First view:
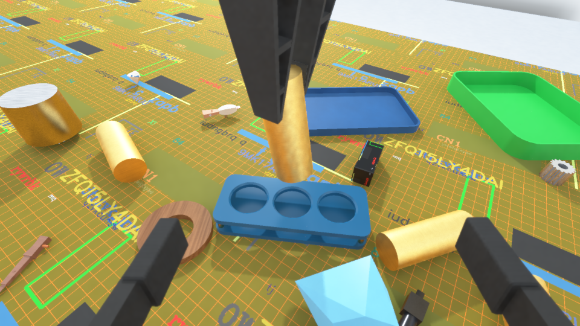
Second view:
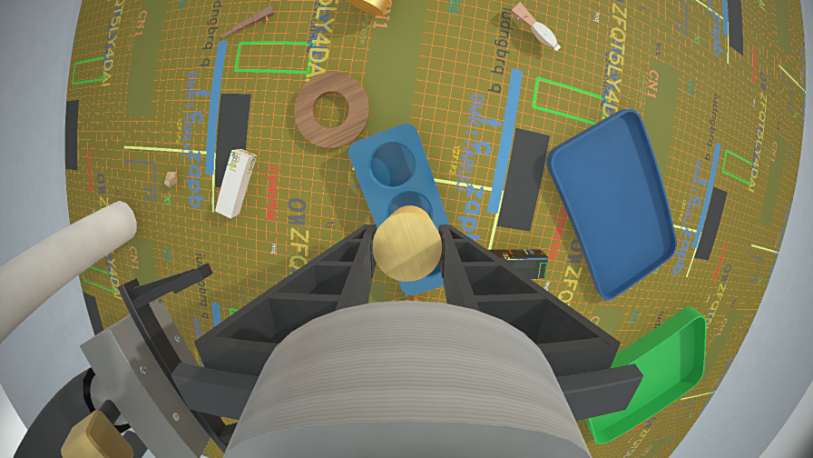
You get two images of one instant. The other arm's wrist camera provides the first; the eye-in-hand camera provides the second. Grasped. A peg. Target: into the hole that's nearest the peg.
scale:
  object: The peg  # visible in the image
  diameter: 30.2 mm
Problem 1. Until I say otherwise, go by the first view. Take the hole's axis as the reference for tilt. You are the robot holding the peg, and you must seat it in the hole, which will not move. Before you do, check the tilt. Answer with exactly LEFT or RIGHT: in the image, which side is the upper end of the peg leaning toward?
LEFT

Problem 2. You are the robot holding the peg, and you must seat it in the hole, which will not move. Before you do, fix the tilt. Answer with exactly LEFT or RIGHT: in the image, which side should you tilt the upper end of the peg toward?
RIGHT

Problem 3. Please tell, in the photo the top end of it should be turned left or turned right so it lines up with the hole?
right

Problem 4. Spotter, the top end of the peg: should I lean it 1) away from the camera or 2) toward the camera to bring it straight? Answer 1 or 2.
2

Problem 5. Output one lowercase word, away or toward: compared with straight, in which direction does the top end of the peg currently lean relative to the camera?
away
